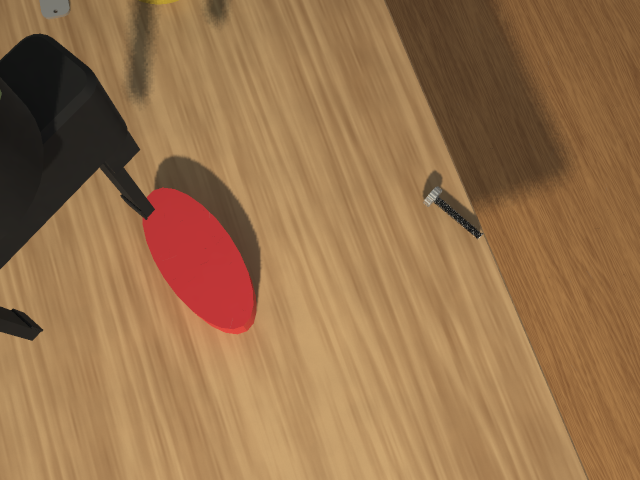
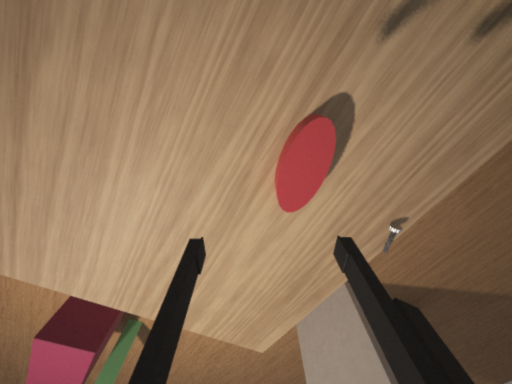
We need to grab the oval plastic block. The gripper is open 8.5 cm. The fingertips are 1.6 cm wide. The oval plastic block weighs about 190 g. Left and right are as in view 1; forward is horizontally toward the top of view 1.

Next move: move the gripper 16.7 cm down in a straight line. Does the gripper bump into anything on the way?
Yes.
